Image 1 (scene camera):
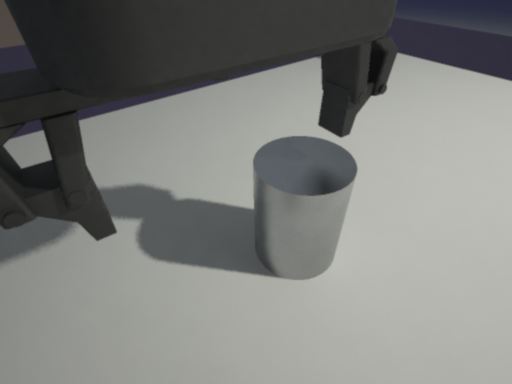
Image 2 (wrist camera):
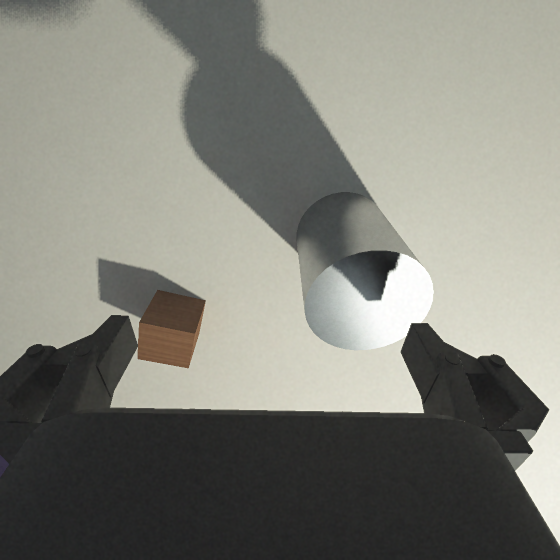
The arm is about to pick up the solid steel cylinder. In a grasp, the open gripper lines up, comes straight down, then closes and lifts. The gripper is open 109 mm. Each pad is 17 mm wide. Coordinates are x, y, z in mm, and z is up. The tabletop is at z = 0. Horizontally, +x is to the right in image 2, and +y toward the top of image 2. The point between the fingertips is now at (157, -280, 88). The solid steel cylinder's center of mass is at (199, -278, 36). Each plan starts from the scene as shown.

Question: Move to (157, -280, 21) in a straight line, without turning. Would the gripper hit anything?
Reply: Yes

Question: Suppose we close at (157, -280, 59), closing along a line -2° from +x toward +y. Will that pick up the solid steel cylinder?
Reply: No

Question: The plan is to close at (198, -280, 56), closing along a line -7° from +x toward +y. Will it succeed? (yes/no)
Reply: yes

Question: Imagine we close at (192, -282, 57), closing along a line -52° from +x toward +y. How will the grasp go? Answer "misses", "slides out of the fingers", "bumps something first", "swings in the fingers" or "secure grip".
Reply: secure grip

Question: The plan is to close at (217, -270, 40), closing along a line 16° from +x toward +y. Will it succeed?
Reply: Yes.

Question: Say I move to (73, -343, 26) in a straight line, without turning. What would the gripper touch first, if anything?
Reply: The solid steel cylinder
